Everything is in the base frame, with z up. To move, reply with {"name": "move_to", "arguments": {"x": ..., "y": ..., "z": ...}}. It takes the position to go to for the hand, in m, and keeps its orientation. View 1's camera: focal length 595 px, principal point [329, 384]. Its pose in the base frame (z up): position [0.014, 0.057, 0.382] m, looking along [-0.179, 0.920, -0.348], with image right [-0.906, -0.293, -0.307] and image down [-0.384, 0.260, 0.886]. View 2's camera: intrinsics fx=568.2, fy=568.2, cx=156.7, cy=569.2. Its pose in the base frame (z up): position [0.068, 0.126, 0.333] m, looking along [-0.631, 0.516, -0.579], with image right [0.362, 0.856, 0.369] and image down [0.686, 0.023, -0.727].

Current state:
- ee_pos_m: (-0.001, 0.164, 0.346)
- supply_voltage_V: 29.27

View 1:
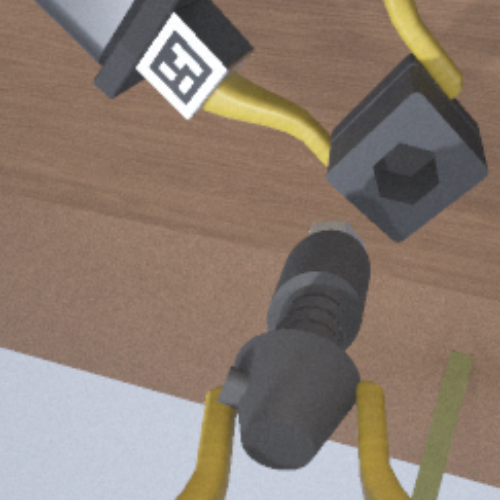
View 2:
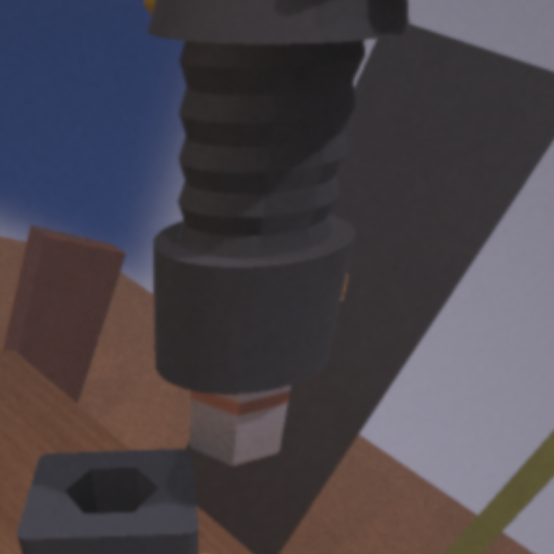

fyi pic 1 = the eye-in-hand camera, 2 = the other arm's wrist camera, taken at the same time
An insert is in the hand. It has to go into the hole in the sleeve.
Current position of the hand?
(-0.001, 0.164, 0.346)
